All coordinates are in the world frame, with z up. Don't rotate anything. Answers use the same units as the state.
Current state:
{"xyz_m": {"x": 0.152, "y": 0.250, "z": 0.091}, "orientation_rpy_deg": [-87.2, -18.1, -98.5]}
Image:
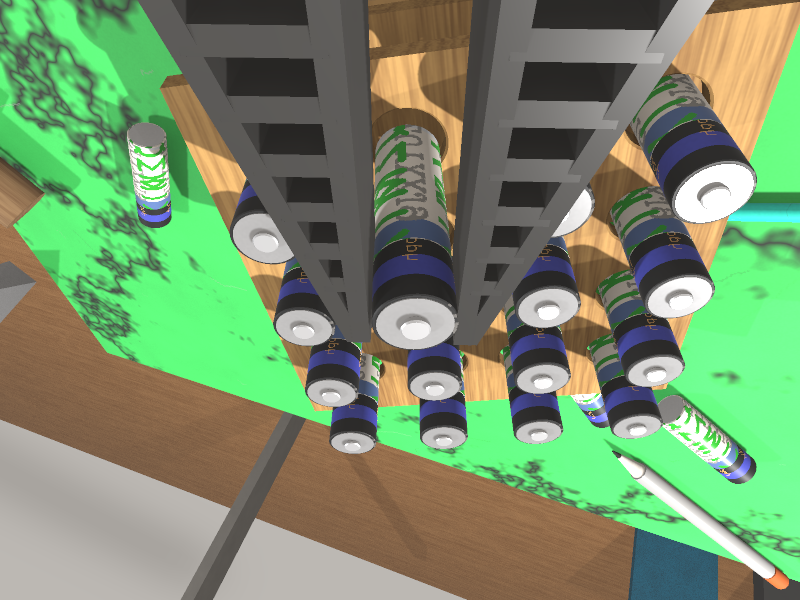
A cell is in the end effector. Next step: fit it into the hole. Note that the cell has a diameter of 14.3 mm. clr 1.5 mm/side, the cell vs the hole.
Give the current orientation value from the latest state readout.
[-87.2, -18.1, -98.5]

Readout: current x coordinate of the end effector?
0.152
